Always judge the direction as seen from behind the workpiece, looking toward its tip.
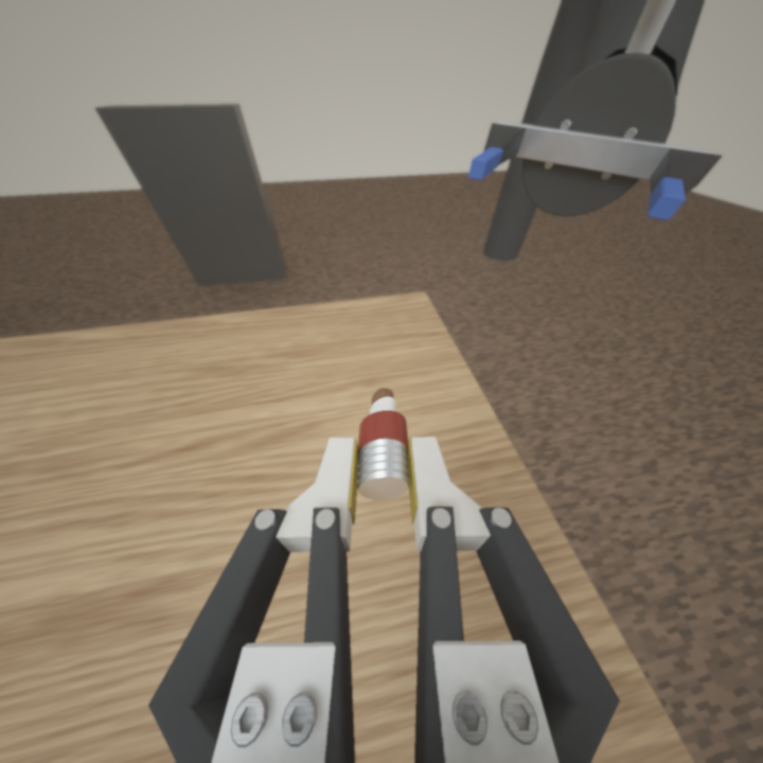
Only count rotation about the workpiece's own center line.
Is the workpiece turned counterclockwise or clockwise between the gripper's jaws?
Clockwise
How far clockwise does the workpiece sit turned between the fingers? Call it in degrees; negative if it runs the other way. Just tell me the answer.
30.0
